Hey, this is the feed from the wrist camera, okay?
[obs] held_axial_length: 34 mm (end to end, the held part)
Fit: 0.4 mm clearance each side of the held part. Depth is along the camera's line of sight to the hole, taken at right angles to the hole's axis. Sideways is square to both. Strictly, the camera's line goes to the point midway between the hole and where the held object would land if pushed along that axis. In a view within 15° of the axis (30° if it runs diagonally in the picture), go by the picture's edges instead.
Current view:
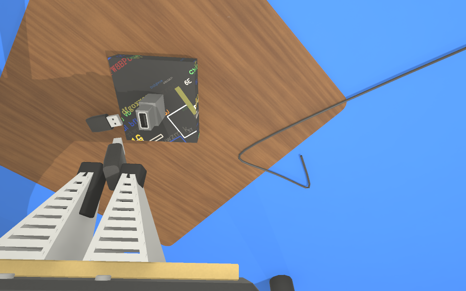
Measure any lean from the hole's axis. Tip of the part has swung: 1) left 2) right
1
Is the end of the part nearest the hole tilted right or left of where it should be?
left
